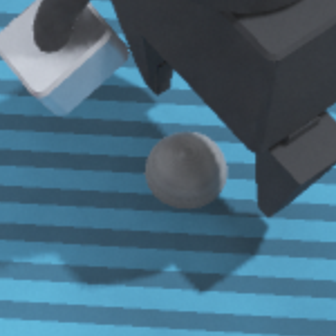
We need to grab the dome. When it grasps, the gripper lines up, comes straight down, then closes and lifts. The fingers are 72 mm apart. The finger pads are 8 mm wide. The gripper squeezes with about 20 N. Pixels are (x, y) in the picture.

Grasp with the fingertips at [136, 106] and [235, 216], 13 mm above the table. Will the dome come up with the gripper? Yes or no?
No
